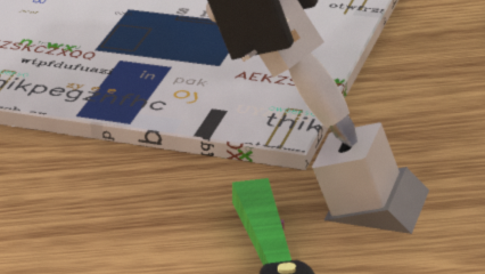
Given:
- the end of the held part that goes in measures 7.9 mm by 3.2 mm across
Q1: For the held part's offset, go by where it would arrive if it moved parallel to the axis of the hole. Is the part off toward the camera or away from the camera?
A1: toward the camera
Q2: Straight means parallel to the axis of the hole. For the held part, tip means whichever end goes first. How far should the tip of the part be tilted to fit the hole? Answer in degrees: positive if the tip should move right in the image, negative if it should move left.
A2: -11°
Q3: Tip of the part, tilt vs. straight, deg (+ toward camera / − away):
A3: 16°
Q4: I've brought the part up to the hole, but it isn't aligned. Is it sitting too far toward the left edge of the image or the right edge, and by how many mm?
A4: The right edge, 2 mm
